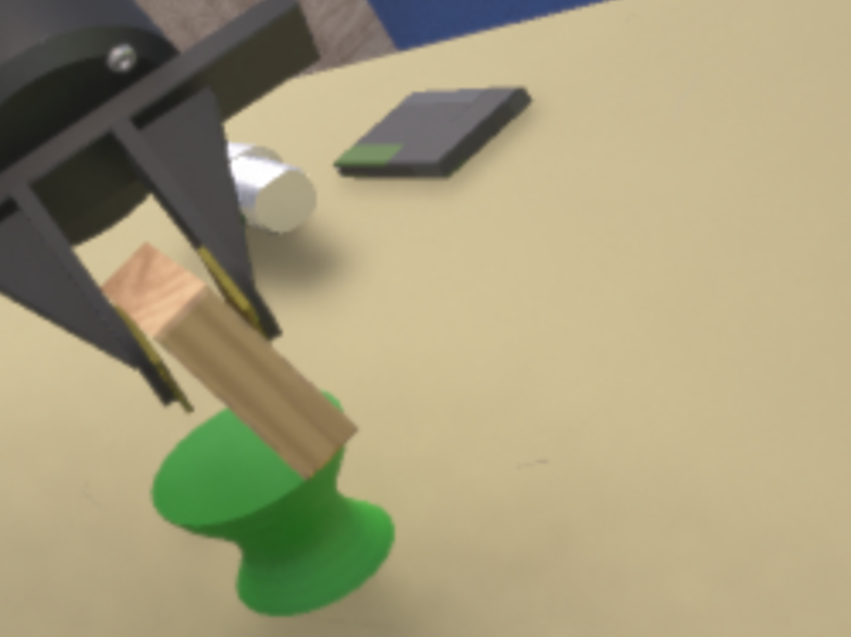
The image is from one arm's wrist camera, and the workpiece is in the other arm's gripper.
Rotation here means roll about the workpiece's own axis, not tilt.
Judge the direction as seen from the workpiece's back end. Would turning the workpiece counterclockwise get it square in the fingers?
yes
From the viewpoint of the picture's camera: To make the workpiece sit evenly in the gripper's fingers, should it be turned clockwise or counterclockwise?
clockwise
